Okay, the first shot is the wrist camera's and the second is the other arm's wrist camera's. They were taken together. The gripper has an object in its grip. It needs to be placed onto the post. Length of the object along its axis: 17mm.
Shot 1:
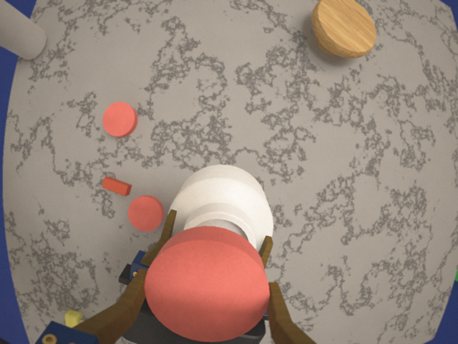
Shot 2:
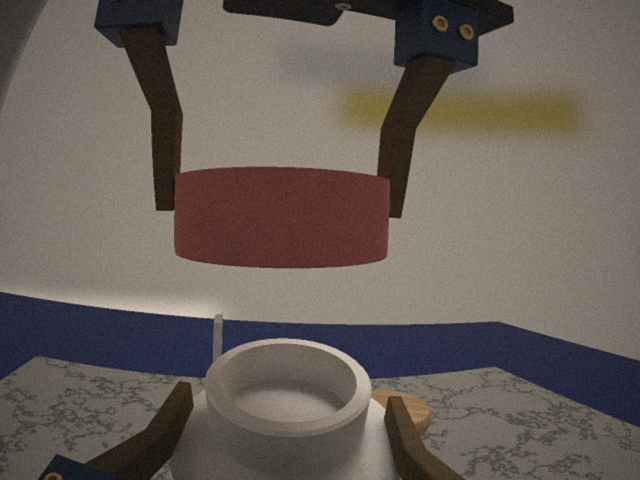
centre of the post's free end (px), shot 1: [217, 247]
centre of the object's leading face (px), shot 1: [209, 277]
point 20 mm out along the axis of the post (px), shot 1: [216, 267]
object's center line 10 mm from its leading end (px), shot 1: [207, 288]
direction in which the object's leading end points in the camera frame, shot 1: [0.01, -0.10, 1.00]
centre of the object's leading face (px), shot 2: [280, 251]
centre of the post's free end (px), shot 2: [288, 376]
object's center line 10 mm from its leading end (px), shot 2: [281, 210]
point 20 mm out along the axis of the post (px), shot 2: [291, 309]
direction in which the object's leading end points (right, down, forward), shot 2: [-0.03, 1.00, 0.08]
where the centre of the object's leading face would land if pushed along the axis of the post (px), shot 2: [277, 369]
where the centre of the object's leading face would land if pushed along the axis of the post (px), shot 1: [213, 241]
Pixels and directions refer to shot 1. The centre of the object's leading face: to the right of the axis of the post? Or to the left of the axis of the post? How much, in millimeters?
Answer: left, 2.7 mm
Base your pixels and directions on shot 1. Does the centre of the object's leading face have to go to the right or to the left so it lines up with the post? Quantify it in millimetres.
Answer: right, 2.7 mm
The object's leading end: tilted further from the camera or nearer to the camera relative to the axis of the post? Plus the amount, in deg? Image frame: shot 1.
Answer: further, 8.6°
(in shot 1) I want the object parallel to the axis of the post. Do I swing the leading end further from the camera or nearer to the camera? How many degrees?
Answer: nearer, 8.6°
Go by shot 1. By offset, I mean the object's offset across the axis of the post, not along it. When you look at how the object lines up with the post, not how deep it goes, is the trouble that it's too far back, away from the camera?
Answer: No
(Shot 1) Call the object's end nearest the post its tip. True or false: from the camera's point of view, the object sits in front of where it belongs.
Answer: True
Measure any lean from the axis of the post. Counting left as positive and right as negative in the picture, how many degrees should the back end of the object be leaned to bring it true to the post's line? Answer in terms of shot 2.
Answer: -1.8°
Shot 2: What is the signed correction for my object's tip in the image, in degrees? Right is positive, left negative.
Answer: -1.8°
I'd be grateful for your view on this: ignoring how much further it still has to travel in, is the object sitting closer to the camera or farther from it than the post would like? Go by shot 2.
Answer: farther
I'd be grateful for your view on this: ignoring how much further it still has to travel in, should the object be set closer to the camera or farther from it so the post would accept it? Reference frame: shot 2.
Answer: closer
